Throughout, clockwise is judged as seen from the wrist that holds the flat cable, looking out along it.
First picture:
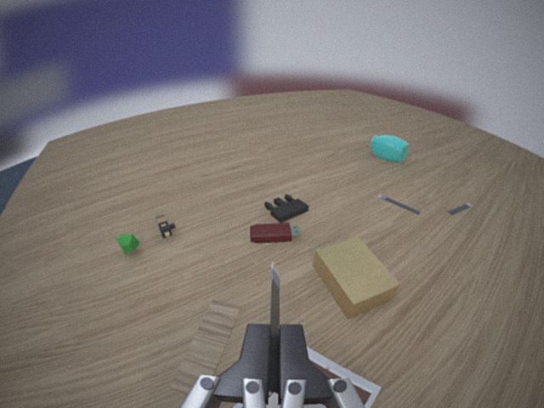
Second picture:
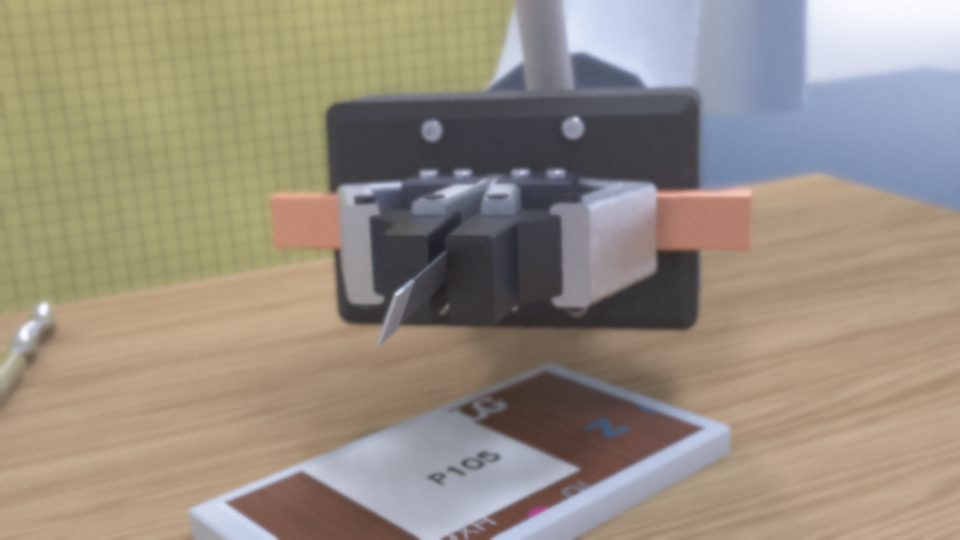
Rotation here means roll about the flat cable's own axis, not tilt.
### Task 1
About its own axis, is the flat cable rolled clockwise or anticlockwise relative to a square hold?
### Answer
anticlockwise

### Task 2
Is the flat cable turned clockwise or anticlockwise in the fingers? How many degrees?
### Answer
23 deg anticlockwise
